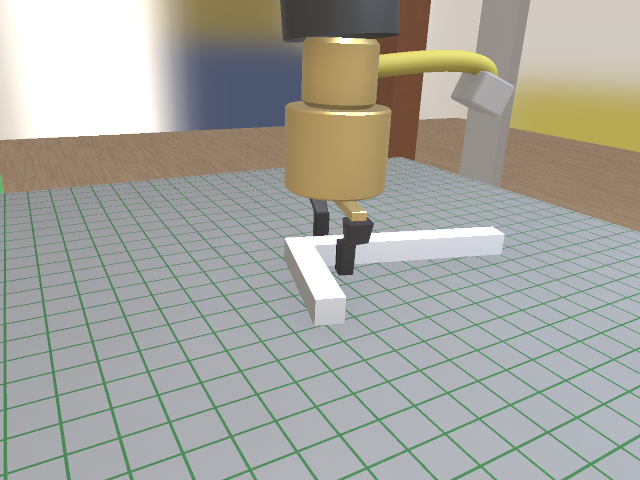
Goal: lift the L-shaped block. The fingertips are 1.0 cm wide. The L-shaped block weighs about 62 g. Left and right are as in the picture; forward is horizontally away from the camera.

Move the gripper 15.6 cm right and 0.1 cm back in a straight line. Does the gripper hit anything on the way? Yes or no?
Yes
